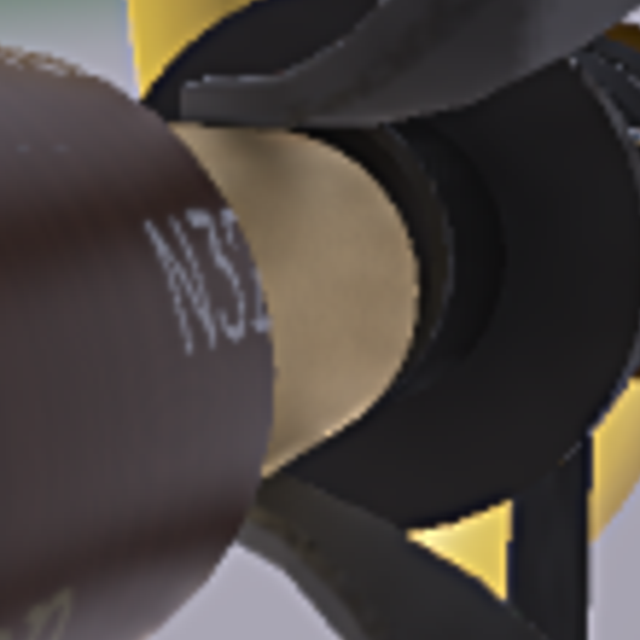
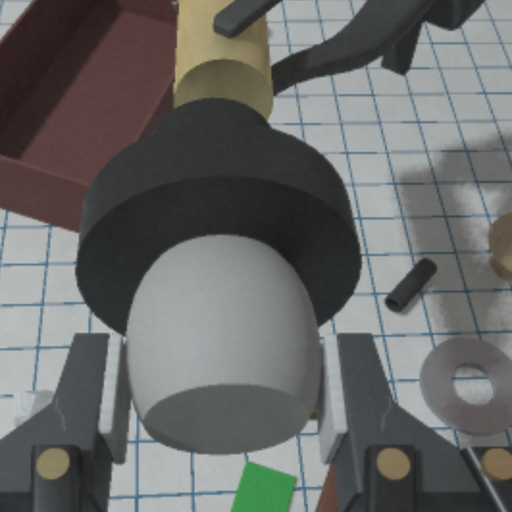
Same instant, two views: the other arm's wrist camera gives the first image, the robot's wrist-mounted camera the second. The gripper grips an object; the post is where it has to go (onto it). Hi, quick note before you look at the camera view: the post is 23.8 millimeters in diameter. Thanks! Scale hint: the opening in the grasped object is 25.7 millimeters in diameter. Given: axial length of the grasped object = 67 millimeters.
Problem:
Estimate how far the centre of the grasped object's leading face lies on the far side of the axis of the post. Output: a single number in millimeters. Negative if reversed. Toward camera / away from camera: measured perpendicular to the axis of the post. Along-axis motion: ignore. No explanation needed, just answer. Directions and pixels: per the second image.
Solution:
1.4
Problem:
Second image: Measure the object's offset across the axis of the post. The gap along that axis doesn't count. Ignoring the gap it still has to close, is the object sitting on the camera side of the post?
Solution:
No
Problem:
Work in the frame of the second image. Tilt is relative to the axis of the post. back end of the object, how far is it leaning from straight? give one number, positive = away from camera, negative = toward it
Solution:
-2°
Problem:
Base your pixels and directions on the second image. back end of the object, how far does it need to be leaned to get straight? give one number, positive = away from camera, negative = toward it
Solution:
+2°
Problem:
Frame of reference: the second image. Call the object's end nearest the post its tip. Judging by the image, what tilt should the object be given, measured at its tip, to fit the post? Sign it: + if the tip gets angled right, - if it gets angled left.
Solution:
2°
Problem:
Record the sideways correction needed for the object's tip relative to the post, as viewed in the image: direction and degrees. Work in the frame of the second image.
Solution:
Right, 2°
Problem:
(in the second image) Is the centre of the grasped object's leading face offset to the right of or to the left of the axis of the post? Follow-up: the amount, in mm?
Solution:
2.5 mm left
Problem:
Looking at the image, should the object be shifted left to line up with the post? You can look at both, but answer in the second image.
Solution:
No
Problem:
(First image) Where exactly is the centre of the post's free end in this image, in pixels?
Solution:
[258, 288]
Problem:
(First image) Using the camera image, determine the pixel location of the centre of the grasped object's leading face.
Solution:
[278, 258]
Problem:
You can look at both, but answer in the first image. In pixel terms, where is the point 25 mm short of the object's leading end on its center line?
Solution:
[354, 253]
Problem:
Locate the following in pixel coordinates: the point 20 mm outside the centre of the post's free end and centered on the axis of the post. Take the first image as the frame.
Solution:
[321, 271]
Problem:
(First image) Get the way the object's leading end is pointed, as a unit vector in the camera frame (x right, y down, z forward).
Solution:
[-0.42, -0.03, -0.91]
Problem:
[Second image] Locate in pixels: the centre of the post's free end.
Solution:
[223, 103]
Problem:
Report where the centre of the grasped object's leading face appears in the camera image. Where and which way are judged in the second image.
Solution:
[213, 152]
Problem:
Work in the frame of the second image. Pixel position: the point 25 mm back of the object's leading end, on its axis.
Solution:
[217, 233]
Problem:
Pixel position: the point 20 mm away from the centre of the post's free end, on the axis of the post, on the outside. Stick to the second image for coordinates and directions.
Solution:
[224, 162]
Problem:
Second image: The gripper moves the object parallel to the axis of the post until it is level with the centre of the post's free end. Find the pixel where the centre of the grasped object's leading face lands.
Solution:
[213, 108]
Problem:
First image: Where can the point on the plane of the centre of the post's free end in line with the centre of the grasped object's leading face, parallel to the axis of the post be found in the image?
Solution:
[225, 269]
